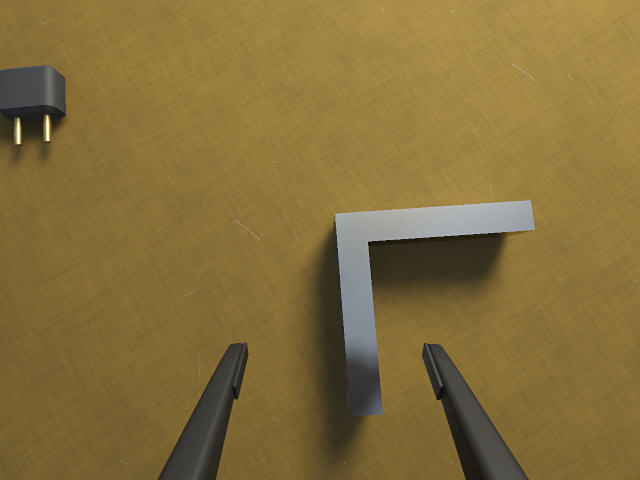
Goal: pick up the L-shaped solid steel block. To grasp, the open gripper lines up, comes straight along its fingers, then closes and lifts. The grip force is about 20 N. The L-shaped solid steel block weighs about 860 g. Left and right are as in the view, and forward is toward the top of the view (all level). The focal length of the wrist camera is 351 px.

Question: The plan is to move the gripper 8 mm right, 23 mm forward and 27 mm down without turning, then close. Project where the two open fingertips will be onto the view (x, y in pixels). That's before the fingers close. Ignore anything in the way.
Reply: (274, 296) and (421, 296)

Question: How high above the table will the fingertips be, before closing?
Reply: 36 mm

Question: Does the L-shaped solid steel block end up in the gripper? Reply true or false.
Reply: false

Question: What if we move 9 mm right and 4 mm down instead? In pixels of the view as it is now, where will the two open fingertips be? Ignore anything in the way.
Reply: (268, 346) and (439, 347)

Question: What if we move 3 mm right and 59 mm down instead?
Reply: (272, 331) and (400, 331)

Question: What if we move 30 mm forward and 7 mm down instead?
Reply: (252, 282) and (416, 282)

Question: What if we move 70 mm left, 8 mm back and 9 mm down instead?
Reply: (106, 362) and (272, 362)
